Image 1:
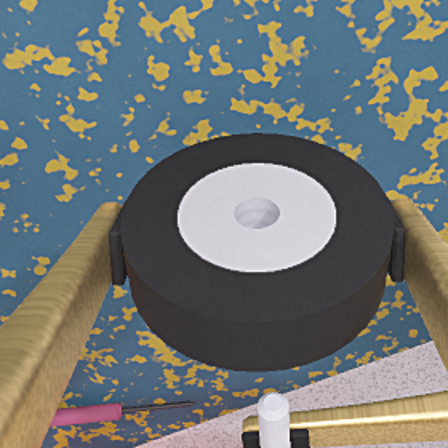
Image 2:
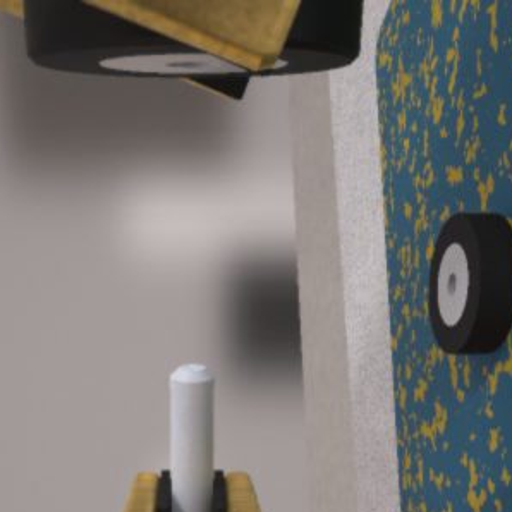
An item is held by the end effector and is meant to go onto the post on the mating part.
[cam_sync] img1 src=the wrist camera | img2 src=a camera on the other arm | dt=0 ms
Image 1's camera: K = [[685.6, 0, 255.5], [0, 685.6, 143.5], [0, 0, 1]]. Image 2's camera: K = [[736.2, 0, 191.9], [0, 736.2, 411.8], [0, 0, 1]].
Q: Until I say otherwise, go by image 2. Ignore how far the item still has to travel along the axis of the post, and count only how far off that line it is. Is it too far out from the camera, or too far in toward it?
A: Too far out from the camera, 1.3 mm.
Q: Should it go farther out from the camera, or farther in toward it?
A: Farther in toward the camera, 1.3 mm.
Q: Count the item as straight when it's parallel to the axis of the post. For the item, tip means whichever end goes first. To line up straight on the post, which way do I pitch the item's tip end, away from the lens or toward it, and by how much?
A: Toward the lens, 2°
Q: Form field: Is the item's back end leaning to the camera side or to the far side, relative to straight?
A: The back end leans 2° to the camera side.
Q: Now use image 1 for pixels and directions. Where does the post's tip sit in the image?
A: (272, 402)
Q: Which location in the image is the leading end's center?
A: (257, 264)
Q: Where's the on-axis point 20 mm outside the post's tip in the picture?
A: (269, 343)
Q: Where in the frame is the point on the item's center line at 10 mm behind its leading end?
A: (257, 222)
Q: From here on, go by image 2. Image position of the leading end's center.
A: (193, 64)
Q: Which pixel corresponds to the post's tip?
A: (192, 367)
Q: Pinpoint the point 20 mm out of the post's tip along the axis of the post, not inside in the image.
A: (192, 231)
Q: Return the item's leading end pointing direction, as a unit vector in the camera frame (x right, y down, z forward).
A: [0.00, 0.94, 0.34]
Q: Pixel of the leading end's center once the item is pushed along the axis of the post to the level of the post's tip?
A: (193, 365)
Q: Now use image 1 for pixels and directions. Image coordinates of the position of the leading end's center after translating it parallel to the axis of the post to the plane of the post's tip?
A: (266, 402)
